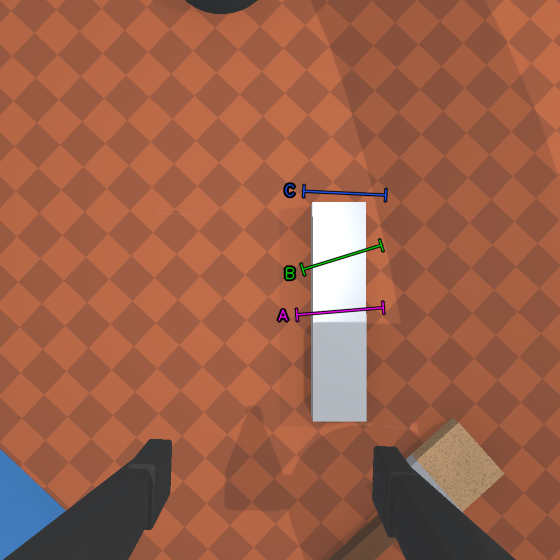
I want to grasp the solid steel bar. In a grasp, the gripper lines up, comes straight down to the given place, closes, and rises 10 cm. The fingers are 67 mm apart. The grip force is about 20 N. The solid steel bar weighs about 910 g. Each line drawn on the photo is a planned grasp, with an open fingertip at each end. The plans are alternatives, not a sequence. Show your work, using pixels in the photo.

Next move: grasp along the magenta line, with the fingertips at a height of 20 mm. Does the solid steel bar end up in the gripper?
Open fingertips: (296, 314) and (383, 307)
Way in: clear.
Between the pads: nothing. They close 4 mm short of it.
Answer: No.

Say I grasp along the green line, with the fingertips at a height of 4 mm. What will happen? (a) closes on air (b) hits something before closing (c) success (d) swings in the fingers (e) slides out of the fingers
Open fingertips: (302, 269) and (381, 245)
Way in: clear.
The fingers overlap it by 12 mm from their tips.
Width at the pads: 49 mm
Once gripped, the pads press on it about 20° from head-on.
Weight: about 910 g
Center of mass: (338, 310), 42 mm horizontally from the middle of where it's gripped
That's more twist than the pads can resist.
Answer: d
